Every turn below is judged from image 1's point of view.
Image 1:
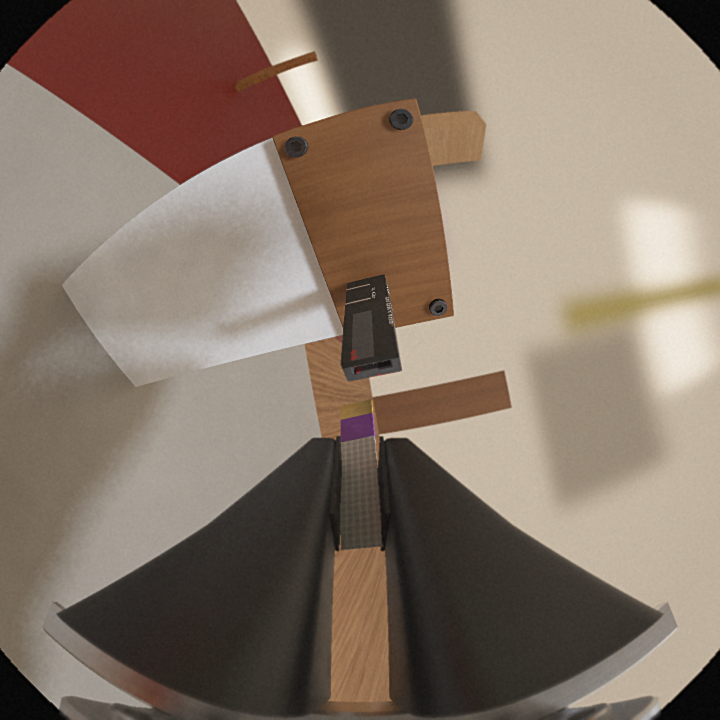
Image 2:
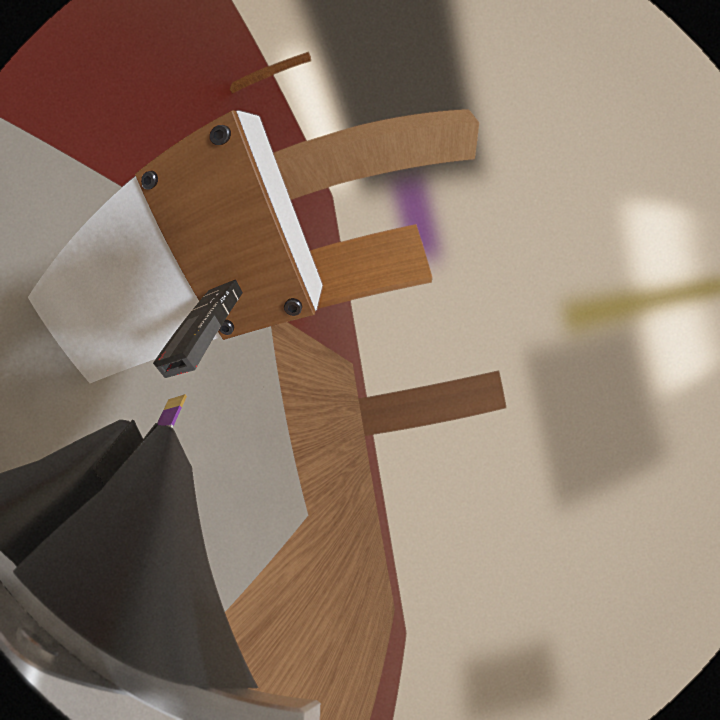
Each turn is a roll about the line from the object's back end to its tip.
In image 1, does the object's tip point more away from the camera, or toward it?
away

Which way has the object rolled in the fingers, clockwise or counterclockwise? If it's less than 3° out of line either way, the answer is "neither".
counterclockwise

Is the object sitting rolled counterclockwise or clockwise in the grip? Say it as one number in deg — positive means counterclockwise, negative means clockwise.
+18
